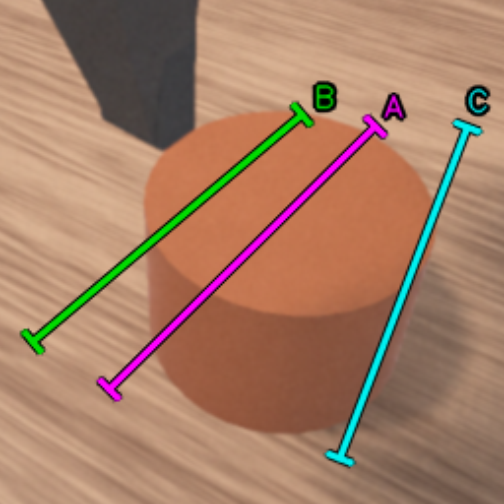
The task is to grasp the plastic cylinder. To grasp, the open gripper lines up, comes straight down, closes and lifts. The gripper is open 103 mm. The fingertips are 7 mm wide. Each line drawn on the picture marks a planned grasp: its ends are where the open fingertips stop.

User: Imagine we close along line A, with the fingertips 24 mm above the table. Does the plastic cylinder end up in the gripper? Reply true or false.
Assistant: true
